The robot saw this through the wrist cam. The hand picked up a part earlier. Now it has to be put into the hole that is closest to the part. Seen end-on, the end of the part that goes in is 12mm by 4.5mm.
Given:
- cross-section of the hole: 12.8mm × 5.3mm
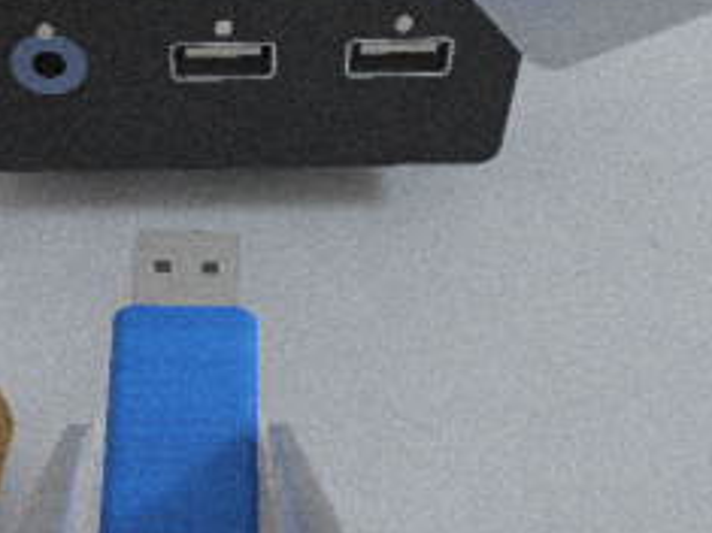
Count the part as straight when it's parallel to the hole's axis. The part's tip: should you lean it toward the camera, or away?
away
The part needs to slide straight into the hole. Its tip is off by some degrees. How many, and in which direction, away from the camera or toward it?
2 degrees, toward the camera.
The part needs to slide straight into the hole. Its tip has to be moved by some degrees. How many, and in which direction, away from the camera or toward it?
2 degrees, away from the camera.
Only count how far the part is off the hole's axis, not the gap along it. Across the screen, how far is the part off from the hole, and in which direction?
5 mm to the left
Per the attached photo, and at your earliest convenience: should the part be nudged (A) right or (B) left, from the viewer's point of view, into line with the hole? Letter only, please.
A
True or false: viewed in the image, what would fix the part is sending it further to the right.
True
